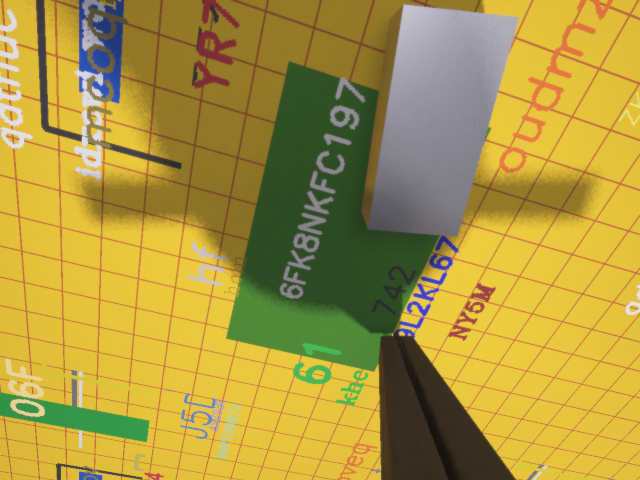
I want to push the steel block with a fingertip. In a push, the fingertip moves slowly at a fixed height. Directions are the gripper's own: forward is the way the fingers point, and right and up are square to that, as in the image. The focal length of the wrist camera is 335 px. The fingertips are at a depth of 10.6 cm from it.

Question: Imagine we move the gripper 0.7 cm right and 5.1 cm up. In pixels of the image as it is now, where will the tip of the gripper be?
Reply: [440, 188]

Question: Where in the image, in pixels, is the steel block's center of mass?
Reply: [425, 132]

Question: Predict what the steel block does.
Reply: It slides, and turns counterclockwise by about 10° (seen from above).

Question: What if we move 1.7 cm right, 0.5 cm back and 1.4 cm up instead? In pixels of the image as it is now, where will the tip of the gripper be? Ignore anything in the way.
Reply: [461, 321]

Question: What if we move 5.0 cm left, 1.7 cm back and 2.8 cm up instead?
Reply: [208, 304]
